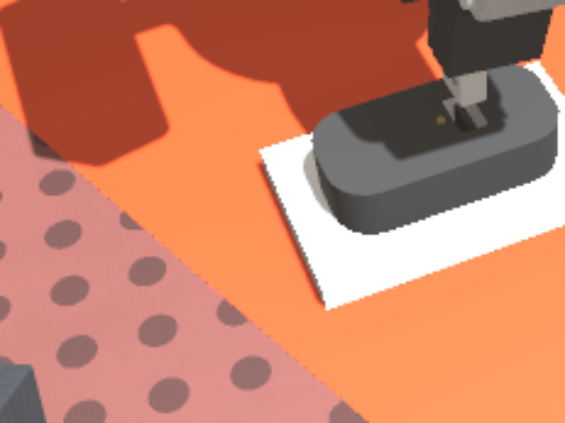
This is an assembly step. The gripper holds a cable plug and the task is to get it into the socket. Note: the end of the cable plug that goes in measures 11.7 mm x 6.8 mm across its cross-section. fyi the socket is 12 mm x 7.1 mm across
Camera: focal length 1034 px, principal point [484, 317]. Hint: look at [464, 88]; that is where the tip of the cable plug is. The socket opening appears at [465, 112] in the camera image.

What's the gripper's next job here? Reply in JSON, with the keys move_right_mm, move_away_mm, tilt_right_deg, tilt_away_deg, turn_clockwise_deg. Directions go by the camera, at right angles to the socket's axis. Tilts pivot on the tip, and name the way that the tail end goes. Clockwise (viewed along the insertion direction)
{"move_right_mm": -0.1, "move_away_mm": 0.0, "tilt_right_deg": 0, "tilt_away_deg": 0, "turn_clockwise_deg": 0}
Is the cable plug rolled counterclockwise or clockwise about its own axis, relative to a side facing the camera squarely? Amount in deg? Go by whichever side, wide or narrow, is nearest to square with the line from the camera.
Counterclockwise, 22 degrees
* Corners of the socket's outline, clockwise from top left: [441, 101], [468, 92], [488, 124], [461, 133]
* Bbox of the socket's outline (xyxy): [441, 92, 488, 133]
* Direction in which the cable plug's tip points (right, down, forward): [0.01, 0.58, 0.82]
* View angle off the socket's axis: 46 degrees
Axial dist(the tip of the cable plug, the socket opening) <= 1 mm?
No
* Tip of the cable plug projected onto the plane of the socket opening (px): [465, 112]
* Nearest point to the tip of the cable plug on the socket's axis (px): [464, 88]
